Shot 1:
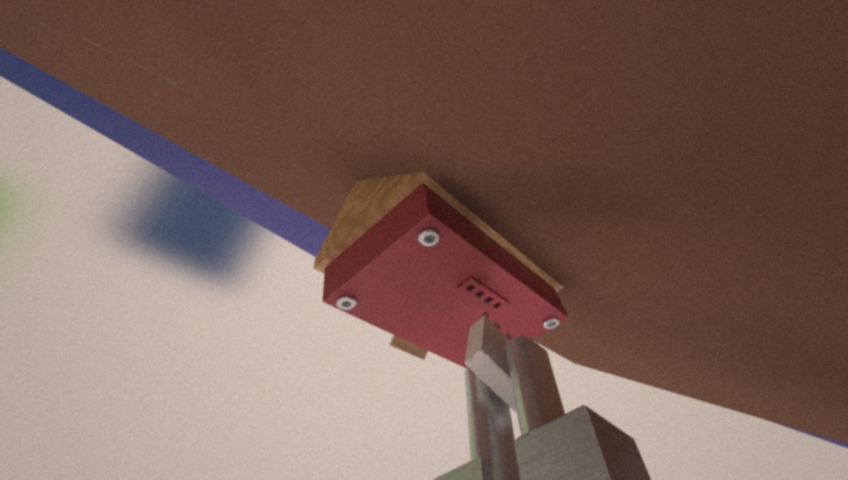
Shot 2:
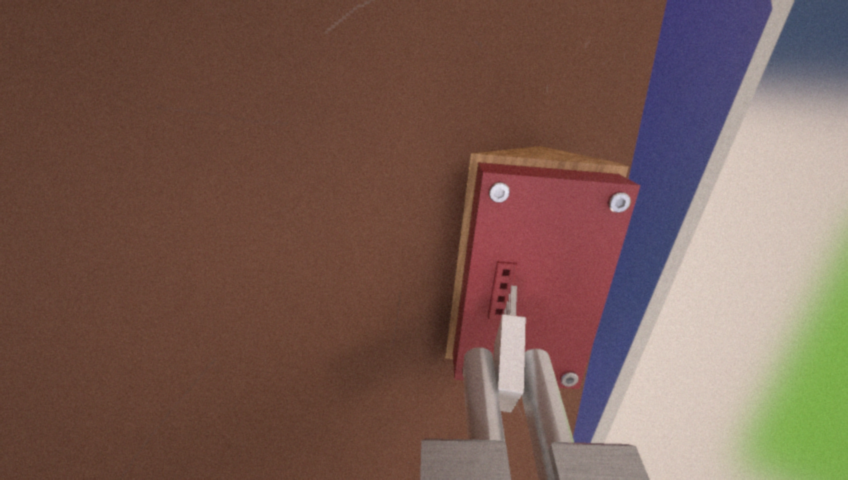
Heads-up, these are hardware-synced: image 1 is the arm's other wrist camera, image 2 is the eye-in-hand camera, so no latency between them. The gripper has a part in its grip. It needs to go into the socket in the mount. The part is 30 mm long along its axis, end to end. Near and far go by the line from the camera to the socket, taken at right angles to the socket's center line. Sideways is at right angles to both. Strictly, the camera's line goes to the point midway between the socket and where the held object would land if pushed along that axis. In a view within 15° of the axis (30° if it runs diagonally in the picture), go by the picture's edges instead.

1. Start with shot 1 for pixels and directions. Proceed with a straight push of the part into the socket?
Not yet. Tilt the part's rear end 8° right and 32° away from the camera, pivoting on its leading end. Turn it 4° clockwise, as seen from its rear end. Move the part 2.3 mm left and 4.0 mm toward the camera. Then push it straight in.
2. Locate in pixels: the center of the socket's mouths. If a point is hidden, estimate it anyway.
(484, 297)
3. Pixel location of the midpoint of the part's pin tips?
(502, 329)
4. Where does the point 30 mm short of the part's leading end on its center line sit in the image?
(502, 384)
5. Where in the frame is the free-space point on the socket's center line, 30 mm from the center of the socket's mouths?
(509, 378)
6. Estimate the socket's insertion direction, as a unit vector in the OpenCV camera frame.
[-0.13, -0.68, 0.73]
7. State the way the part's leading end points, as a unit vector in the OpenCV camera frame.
[0.18, -0.25, 0.95]
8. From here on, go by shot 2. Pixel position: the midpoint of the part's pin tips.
(510, 299)
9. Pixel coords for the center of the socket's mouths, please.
(502, 293)
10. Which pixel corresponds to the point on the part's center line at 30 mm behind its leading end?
(505, 400)
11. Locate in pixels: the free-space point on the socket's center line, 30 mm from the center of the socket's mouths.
(520, 350)
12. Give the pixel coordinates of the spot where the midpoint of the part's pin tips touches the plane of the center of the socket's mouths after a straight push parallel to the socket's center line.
(504, 281)
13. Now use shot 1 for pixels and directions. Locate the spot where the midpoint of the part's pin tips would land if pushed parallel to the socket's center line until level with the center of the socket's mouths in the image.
(493, 302)
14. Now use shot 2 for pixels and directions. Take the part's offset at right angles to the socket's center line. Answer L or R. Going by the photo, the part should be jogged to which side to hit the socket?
L
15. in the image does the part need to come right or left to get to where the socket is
left
